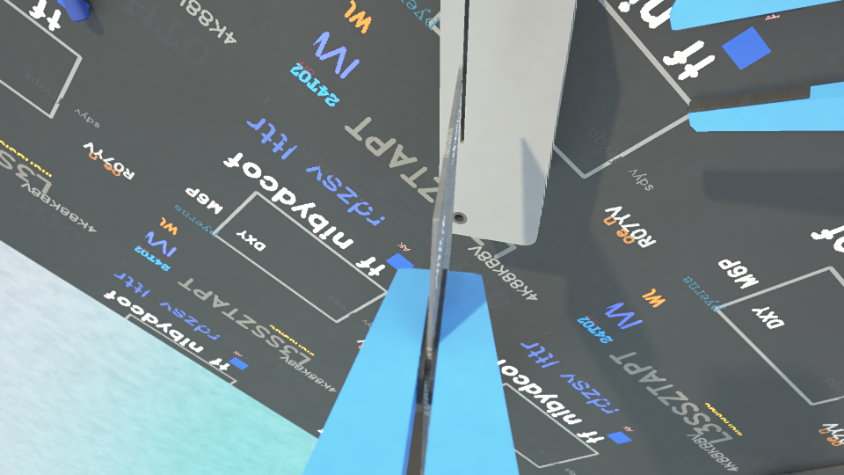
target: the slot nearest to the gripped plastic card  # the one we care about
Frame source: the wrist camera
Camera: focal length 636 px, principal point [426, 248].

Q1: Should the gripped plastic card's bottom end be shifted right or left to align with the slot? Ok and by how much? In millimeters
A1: 6.8 mm left

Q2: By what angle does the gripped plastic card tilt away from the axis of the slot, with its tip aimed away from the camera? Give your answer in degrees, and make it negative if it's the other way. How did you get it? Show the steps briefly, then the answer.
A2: If it were straight, the gripped plastic card would be seen about 40° from end-on
It's seen about 22° from end-on
Its tail end leans 40 - 22 = 18° closer to the camera, so its tip points farther from the camera
=> 18

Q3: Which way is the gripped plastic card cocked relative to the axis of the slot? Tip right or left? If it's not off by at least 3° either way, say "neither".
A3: Left

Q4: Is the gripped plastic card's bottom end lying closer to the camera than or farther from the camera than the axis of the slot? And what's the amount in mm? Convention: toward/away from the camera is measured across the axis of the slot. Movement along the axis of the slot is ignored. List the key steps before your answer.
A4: Tip at [454, 163], slot at [464, 71]
Gap along the axis ≈ 39.0 mm
Pushed straight in, it lands at [481, 88]
Its miss has a component of 8.8 px farther from the camera
Scale that way ≈ 2.79 px/mm
Offset = 8.8 / 2.79 = 3.2 mm
=> 3.2 mm farther
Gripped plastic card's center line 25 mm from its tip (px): [449, 203]
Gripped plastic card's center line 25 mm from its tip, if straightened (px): [433, 224]
